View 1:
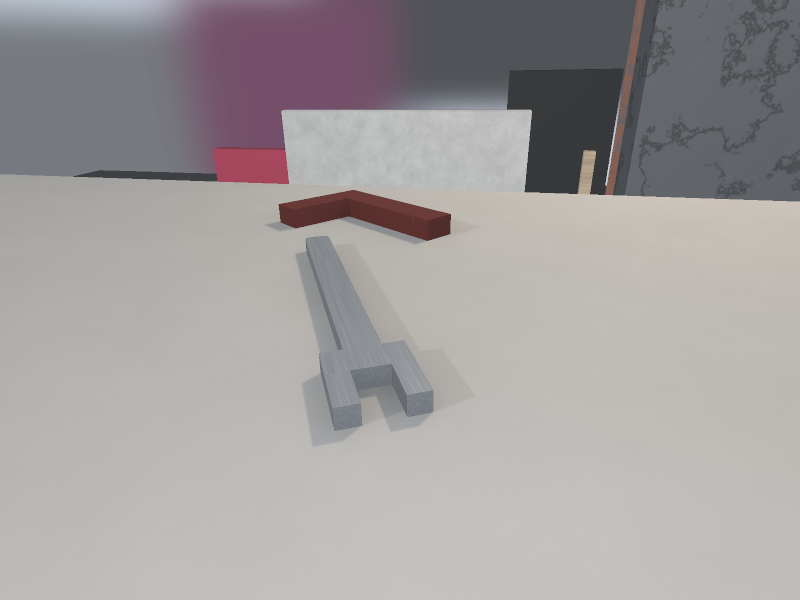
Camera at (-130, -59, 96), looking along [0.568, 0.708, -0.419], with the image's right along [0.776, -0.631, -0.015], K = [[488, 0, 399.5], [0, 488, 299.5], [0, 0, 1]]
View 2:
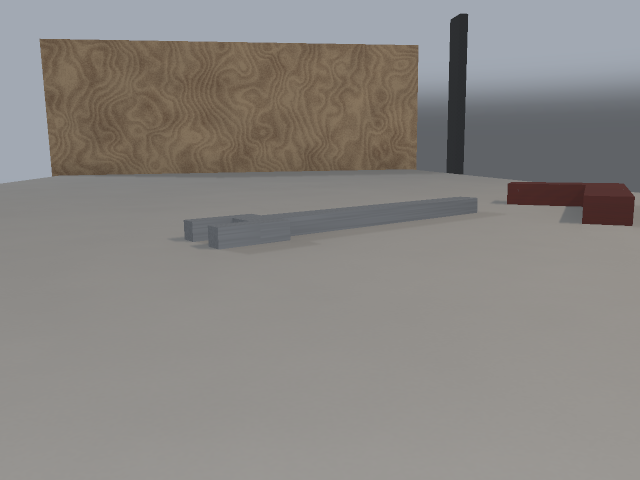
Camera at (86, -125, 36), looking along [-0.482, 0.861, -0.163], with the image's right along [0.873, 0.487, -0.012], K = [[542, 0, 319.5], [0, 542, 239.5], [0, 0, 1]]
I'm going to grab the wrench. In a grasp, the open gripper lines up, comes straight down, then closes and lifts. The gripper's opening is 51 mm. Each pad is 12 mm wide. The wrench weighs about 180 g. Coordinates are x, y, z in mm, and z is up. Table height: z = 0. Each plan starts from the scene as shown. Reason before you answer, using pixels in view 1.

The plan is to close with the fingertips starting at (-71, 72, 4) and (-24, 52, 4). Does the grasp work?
Open fingertips: (293, 375) and (435, 352)
Their height above the table: 4 mm
Way in: clear.
The fingers overlap it by 4 mm from their tips.
Width at the pads: 30 mm
Once gripped, the pads press on it head-on.
Weight: about 180 g
Center of mass: (342, 305), 48 mm horizontally from the middle of where it's gripped
The pads can hold that.
Answer: Yes

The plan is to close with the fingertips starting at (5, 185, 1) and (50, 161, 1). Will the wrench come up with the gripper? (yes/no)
Open fingertips: (319, 252) and (403, 245)
Their height above the table: 1 mm
Way in: a finger hits the wrench at (317, 245).
Answer: no

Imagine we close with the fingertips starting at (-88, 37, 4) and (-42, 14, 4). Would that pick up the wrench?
Open fingertips: (299, 456) and (479, 427)
Their height above the table: 4 mm
Way in: clear.
Between the pads: nothing. They close 7 mm to the side of it.
Answer: No

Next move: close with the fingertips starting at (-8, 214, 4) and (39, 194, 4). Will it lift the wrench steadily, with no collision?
Open fingertips: (276, 241) and (357, 233)
Their height above the table: 4 mm
Way in: clear.
Between the pads: nothing. They close 6 mm to the side of it.
Answer: No

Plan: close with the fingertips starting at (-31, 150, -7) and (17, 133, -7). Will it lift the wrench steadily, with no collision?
Open fingertips: (293, 300) and (389, 285)
Their height above the table: -7 mm
Way in: a finger hits the table at (293, 292).
Answer: No
